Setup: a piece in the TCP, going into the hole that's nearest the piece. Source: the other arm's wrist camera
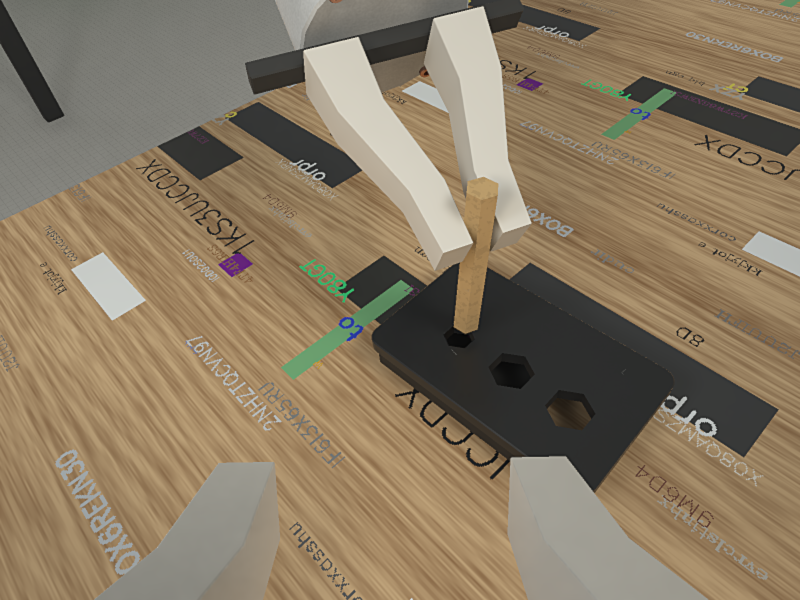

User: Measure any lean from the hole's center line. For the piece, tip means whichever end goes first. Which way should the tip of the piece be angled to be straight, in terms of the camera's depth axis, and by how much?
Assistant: Toward the camera, 3°
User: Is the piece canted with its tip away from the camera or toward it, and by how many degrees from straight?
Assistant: Tip away from the camera, 3°
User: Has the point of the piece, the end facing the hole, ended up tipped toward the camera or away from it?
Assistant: Away from it
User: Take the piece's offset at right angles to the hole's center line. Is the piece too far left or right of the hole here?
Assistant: right
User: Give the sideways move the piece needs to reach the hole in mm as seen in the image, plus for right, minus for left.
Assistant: -2.3 mm
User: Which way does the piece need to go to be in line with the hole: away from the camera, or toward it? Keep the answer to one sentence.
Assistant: It needs to go toward the camera.
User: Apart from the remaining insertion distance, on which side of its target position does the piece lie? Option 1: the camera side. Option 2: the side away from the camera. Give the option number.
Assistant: 2
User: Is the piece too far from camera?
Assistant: Yes
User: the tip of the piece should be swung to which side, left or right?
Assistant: right
